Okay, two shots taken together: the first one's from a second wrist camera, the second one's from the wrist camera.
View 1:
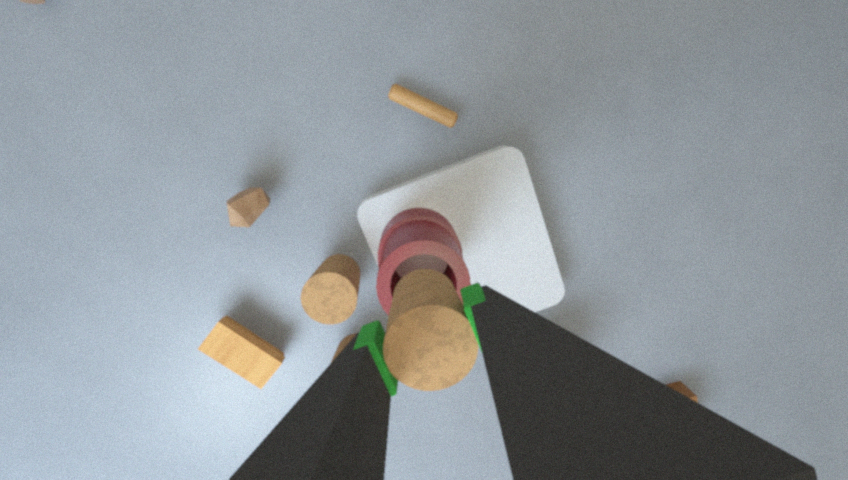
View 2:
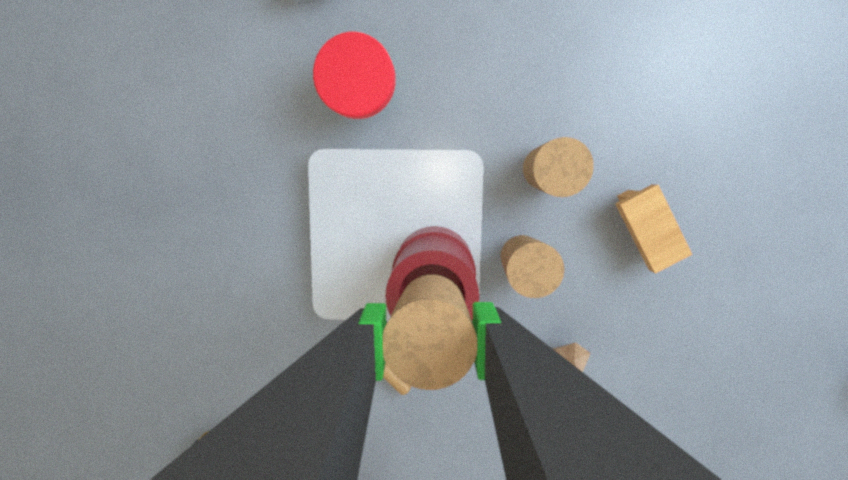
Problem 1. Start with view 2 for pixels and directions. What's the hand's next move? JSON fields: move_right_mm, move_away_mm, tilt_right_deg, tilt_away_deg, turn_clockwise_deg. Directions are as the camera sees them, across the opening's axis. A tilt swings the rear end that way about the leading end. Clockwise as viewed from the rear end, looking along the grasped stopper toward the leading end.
{"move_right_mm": -0.2, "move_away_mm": 0.3, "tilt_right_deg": 0, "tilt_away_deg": 0, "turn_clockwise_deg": 0}
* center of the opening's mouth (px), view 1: (423, 286)
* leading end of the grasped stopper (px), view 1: (424, 298)
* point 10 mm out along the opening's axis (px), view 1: (424, 294)
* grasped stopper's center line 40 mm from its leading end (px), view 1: (430, 347)
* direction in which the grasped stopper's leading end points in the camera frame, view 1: [-0.05, -0.26, 0.97]
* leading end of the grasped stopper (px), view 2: (432, 305)
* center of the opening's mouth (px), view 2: (432, 296)
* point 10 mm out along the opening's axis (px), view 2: (431, 303)
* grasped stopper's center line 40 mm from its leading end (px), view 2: (429, 344)
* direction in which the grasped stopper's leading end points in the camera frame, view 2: [0.04, -0.16, 0.99]
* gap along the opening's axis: 13.3 mm
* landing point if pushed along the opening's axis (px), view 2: (432, 296)
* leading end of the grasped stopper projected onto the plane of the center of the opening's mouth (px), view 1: (423, 287)
